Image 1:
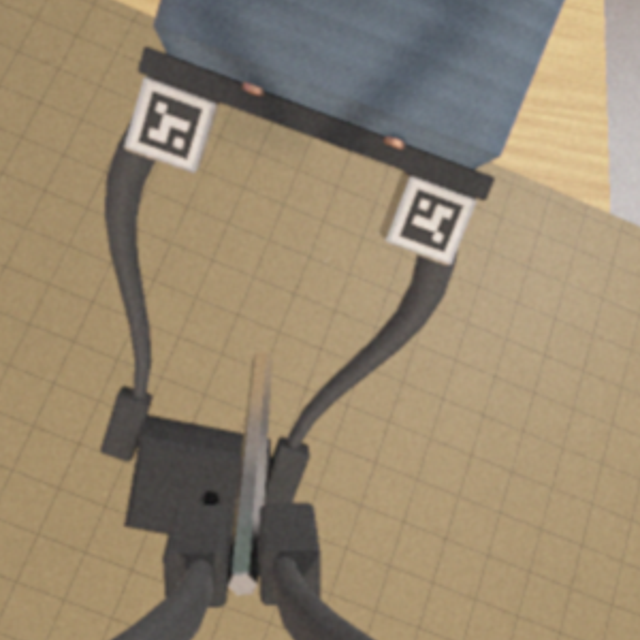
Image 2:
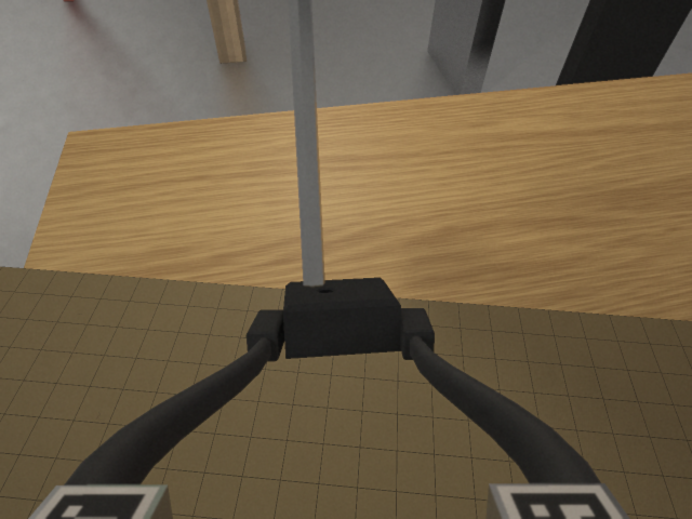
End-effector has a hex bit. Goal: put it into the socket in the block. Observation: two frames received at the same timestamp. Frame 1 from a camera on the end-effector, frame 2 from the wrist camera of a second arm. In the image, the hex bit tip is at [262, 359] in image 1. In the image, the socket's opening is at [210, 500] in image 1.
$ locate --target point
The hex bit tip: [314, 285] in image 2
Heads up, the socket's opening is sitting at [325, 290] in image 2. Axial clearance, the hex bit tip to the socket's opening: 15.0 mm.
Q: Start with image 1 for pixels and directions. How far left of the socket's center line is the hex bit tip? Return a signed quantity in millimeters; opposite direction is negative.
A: -8
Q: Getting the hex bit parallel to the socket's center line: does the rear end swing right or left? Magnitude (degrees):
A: 0 degrees
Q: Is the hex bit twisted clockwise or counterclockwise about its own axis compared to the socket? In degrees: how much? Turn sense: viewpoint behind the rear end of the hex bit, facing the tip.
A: Hard to tell from this view: somewhere between 6 degrees counterclockwise and 37 degrees counterclockwise. A closer look or another angle would help.
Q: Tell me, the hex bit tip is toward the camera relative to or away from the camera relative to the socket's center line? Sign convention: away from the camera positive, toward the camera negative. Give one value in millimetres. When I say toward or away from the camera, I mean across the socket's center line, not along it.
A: -45
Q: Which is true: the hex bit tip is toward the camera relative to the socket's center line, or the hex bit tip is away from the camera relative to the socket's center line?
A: toward
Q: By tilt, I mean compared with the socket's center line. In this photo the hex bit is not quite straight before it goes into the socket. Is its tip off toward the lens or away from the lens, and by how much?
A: Toward the lens, 7°
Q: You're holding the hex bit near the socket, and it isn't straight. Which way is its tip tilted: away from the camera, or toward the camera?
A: toward
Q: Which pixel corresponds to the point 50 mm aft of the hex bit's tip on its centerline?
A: [251, 480]
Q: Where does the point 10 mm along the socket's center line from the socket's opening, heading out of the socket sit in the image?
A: [207, 518]
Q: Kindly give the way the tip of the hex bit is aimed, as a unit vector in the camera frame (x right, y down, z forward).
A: [0.00, -0.47, 0.88]
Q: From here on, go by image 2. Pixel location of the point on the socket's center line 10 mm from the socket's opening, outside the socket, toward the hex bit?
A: [324, 259]
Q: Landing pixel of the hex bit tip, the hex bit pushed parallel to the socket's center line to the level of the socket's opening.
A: [317, 352]
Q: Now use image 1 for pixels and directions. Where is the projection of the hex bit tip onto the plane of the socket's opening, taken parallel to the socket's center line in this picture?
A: [263, 339]
